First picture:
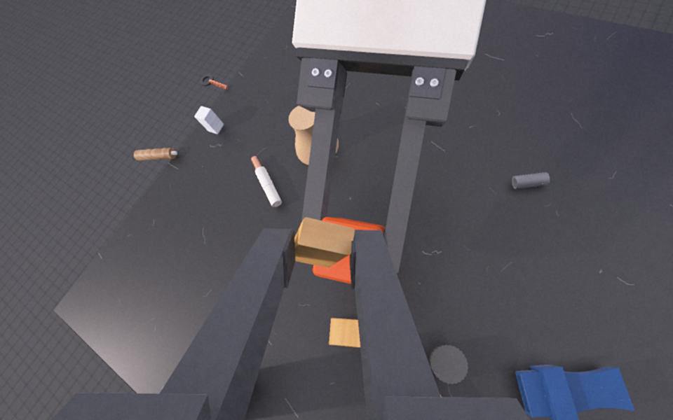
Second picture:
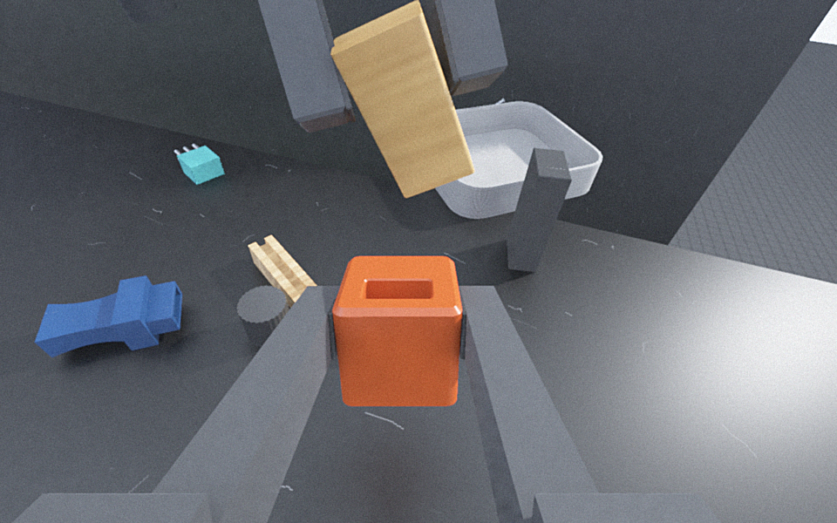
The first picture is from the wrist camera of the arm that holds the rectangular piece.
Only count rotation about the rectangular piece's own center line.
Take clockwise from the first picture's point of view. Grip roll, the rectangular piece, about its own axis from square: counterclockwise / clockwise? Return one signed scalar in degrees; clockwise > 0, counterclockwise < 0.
9

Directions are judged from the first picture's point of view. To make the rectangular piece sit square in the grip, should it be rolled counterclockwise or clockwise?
Counterclockwise

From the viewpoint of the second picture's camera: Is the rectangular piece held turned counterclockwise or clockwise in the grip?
Clockwise

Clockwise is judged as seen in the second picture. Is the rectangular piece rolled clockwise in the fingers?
Yes
